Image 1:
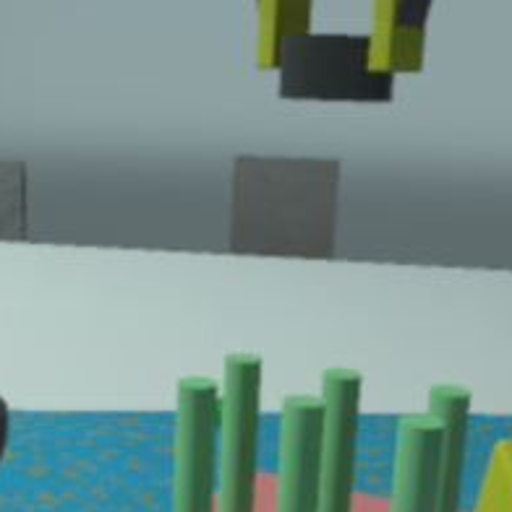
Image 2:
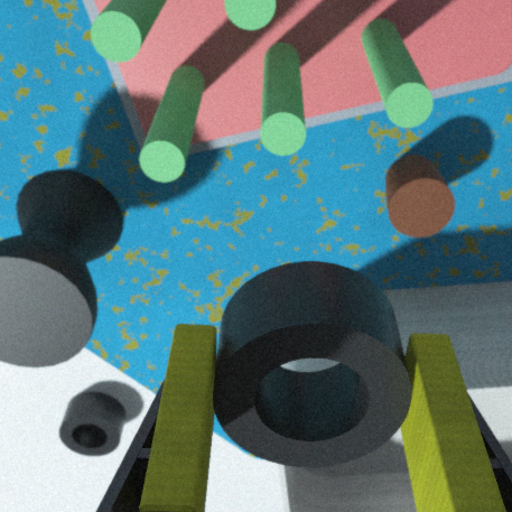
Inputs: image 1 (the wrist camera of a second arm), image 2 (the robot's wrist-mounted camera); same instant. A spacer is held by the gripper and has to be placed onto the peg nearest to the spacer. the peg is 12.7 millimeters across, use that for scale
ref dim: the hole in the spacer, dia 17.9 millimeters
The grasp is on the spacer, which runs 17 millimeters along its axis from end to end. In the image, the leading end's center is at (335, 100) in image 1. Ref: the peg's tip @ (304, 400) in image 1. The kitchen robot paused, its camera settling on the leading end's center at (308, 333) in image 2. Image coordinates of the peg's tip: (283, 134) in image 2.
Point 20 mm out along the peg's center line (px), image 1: (308, 335)
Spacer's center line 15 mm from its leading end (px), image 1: (339, 43)
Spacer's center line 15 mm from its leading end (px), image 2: (311, 394)
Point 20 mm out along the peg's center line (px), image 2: (283, 165)
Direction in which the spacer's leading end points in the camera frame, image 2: [-0.02, -0.58, 0.82]
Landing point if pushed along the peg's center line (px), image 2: (296, 135)
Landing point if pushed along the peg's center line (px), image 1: (313, 403)
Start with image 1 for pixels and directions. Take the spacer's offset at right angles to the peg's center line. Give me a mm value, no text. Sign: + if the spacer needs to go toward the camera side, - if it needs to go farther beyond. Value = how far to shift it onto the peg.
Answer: -2.3
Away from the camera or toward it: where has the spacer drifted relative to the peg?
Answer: Toward it
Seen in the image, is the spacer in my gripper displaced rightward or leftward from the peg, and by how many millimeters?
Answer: Rightward, 2.9 mm
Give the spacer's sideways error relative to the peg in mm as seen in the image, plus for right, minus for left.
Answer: +2.9 mm
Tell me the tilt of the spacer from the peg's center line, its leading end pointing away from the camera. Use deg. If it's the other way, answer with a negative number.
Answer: 0
